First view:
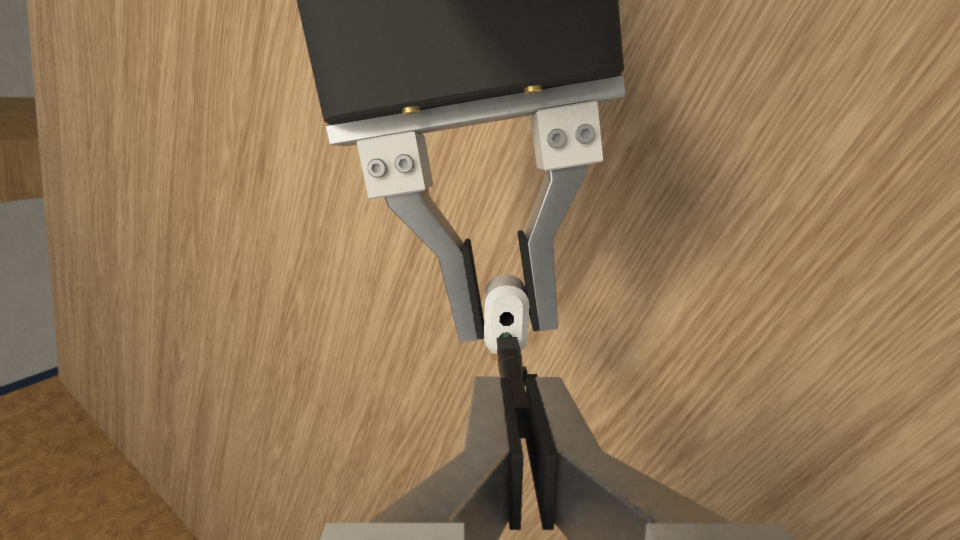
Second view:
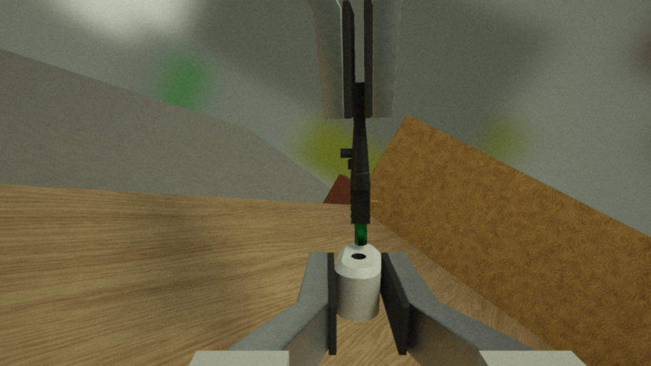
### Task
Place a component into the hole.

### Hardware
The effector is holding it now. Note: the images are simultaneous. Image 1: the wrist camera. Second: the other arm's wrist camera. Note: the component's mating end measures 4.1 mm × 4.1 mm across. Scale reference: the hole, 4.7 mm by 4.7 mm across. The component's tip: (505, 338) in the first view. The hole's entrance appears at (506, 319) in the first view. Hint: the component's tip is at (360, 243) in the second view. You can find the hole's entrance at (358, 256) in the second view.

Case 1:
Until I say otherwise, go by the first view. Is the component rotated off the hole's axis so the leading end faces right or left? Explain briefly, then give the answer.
Leading end at (505, 338)
50 mm back along its center line: (520, 420)
If it were straight, that would be at (513, 427)
The difference has a component of 8.5 px right
At about 4.7 px/mm, that's 8.5 / 4.7 = 1.8 mm
Its tail end leans asin(1.8 / 50) = 2° that way, so its leading end points left
Final answer: Left

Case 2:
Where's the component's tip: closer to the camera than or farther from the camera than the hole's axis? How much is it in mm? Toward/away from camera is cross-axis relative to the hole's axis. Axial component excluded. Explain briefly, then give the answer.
The first view: leading end at (505, 338), hole at (506, 319)
The second view: leading end at (360, 243), hole at (358, 256)
Let g be the gap along the axis, d the offset away from the first view's camera, and s the offset to the right in the first view
s ≈ -0.9 mm
In the first view it looks 5.9 mm out along the axis: 0.35 g + 0.94 d + 0.01 s = 5.9
In the second view it looks 4.2 mm out along the axis: 0.91 g + 0.41 d - 0.02 s = 4.2
Solving: g = 2.1 mm, d = 5.5 mm
Final answer: Farther, 5.5 mm

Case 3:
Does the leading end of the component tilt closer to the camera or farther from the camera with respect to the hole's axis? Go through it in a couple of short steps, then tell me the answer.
If it were straight, the component would be seen about 22° from end-on
It's seen about 21° from end-on
Its tail end leans 22 - 21 = 1° closer to the camera, so its leading end points farther from the camera
Final answer: Farther
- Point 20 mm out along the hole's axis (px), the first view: (509, 344)
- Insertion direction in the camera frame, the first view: [0.02, -0.25, 0.97]
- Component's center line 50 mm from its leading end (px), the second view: (359, 87)
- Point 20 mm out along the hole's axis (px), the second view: (360, 195)
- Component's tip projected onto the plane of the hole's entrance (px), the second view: (360, 249)
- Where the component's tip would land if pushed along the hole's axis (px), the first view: (505, 335)
